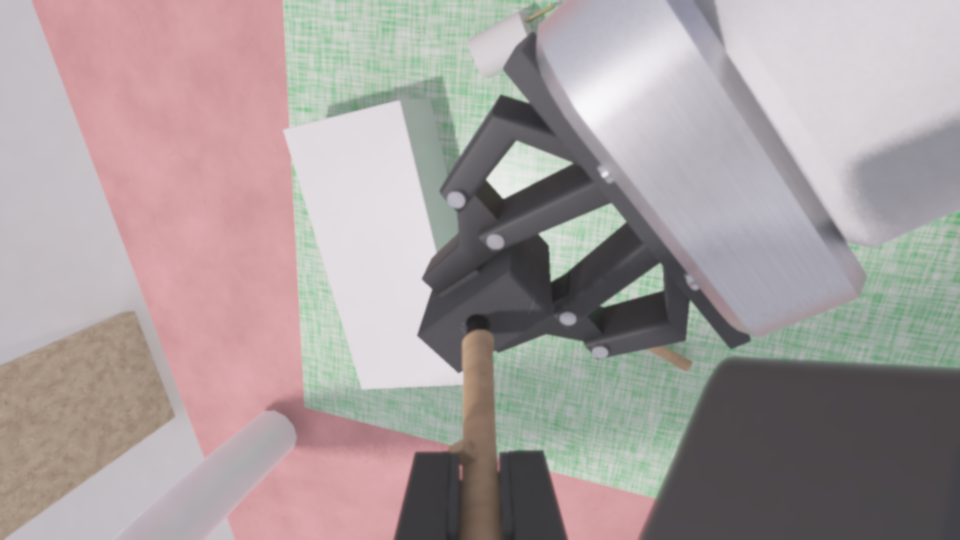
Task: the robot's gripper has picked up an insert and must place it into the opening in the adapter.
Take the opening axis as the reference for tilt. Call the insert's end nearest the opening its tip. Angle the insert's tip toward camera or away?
away
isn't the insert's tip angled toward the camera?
yes
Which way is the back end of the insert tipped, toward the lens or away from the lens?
Away from the lens
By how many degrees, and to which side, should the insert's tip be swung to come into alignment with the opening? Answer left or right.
7 degrees, right
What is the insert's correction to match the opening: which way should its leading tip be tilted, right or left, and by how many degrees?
Right, 7 degrees
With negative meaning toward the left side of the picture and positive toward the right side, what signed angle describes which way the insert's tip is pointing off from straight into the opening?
-7°
